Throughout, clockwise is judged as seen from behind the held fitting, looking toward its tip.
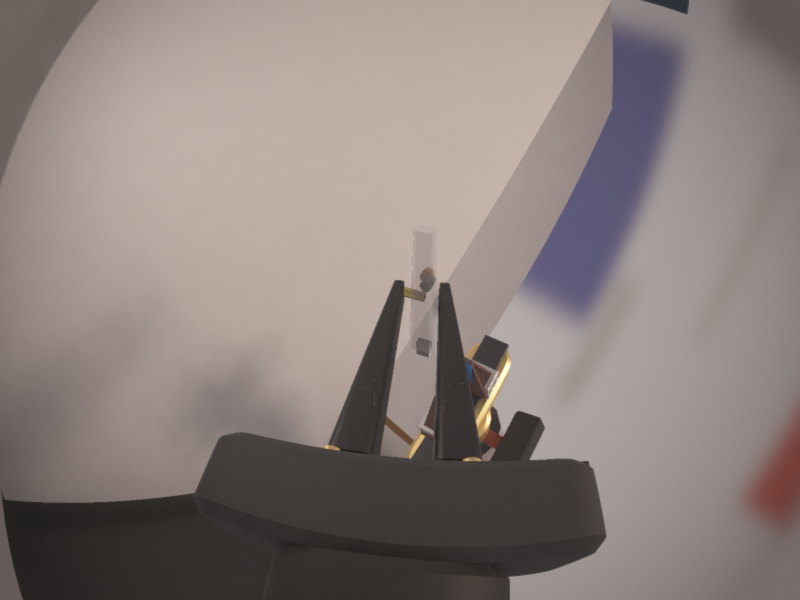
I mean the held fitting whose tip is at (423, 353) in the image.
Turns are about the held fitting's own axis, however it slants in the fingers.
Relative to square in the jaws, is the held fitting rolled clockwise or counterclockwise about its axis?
Clockwise
